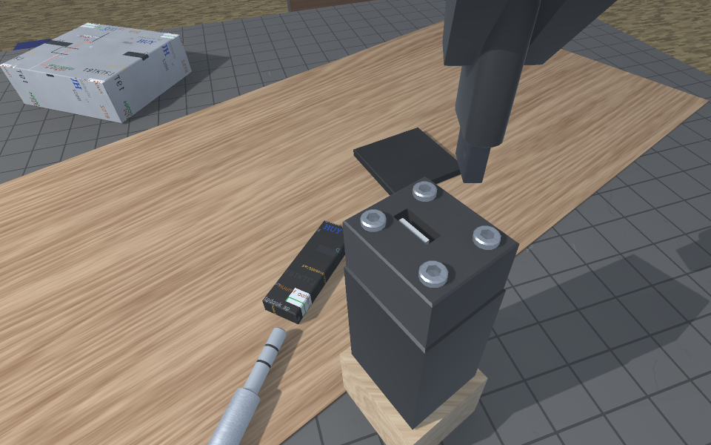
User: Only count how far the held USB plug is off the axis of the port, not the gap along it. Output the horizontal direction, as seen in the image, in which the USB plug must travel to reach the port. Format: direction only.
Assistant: left

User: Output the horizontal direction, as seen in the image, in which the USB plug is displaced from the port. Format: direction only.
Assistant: right

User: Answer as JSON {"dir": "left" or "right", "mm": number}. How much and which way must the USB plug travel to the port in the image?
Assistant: {"dir": "left", "mm": 10.2}

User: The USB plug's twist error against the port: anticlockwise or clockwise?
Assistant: The twist error is clockwise.

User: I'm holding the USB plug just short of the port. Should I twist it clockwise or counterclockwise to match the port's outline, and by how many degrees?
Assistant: Counterclockwise, 37.3 degrees.

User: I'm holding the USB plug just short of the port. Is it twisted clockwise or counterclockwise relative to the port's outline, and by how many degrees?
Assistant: Clockwise, 37.3 degrees.

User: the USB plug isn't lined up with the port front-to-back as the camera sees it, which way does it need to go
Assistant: forward, toward the camera
